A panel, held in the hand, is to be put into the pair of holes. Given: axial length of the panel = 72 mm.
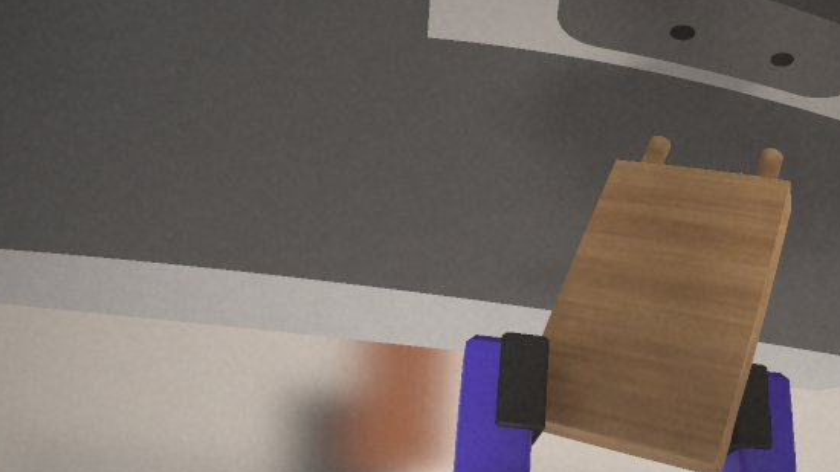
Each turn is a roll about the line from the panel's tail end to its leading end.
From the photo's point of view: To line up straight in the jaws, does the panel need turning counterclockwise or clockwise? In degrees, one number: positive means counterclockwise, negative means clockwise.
-32

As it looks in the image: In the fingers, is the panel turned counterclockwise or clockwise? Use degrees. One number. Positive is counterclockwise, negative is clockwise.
32

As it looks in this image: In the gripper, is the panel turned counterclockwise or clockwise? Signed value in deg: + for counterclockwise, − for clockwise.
32

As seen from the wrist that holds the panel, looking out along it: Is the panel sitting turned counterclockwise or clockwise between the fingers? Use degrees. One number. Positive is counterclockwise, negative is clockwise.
32
